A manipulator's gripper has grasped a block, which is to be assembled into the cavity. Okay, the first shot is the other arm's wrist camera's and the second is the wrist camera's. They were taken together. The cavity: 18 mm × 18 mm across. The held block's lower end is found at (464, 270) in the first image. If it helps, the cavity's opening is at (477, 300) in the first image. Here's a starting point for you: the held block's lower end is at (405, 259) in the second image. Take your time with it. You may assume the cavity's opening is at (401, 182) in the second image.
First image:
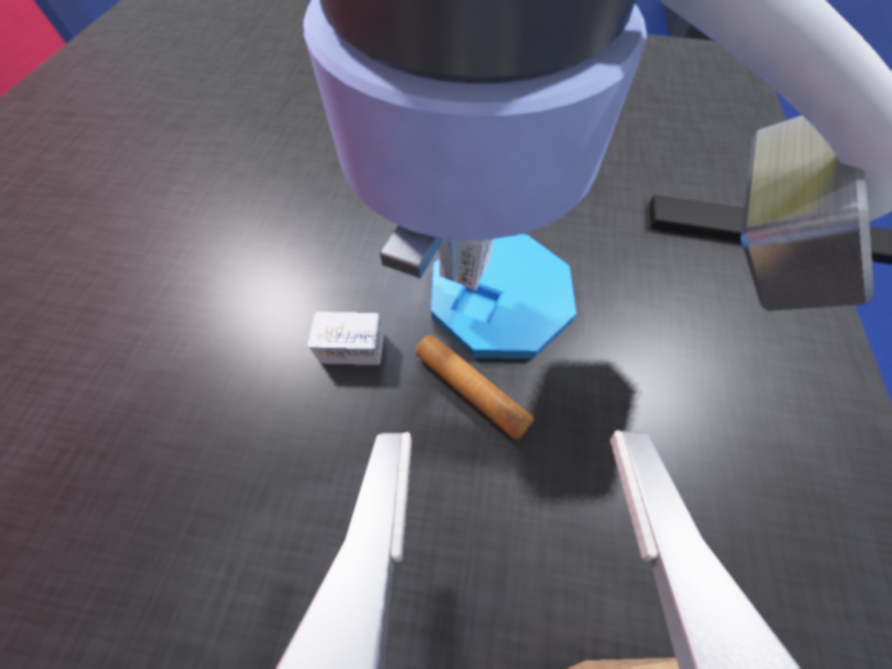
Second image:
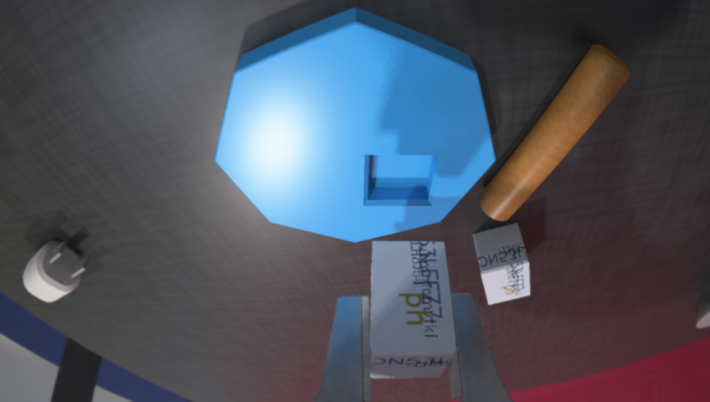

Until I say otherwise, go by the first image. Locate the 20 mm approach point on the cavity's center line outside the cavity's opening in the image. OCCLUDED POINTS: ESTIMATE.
(479, 275)

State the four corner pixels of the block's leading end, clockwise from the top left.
(454, 251), (487, 263), (474, 289), (440, 276)

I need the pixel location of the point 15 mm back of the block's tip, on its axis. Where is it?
(467, 247)

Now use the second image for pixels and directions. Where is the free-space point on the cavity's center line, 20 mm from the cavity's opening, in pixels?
(407, 242)

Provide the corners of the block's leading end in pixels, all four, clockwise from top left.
(375, 240), (440, 241), (431, 276), (373, 275)

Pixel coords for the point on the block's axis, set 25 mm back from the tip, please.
(409, 350)

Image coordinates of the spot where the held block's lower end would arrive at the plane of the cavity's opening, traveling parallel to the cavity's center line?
(399, 199)

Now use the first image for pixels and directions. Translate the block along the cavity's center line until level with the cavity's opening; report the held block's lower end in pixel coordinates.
(463, 295)

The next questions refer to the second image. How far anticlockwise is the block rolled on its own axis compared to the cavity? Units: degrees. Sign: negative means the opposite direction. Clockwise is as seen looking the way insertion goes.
1

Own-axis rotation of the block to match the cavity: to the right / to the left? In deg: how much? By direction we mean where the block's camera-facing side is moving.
right, 1 deg

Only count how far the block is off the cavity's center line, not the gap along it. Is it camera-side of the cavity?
No.

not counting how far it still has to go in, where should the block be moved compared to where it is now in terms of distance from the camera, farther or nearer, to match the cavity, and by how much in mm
nearer, 7.4 mm

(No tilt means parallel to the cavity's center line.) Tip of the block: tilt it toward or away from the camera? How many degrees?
Toward, 3°

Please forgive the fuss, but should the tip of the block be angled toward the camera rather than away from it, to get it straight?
Yes

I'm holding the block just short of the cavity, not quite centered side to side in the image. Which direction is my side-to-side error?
Leftward.

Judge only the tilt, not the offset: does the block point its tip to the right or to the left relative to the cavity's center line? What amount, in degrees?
right, 2 deg

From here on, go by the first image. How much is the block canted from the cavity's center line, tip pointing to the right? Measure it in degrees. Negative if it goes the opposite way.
-3
